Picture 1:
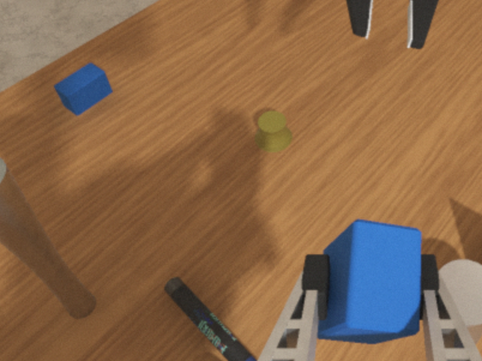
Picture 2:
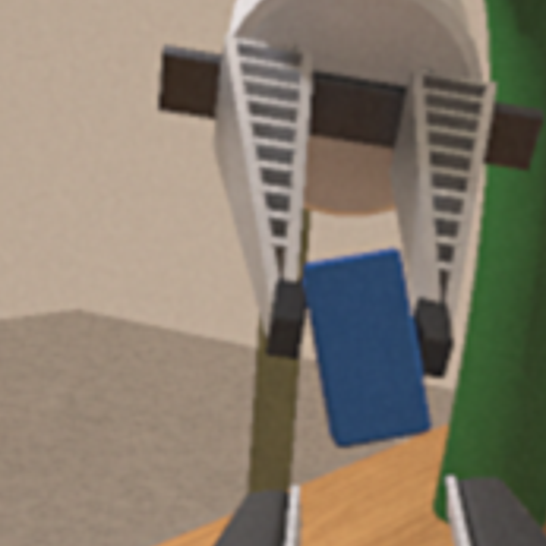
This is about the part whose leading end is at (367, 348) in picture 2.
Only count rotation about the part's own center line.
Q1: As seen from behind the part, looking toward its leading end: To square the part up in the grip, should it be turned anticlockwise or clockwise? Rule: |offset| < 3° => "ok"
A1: Anticlockwise
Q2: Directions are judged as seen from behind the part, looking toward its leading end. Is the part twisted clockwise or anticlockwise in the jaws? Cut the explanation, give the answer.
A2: Clockwise
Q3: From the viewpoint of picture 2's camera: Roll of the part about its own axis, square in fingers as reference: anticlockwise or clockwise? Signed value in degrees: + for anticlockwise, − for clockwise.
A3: 18
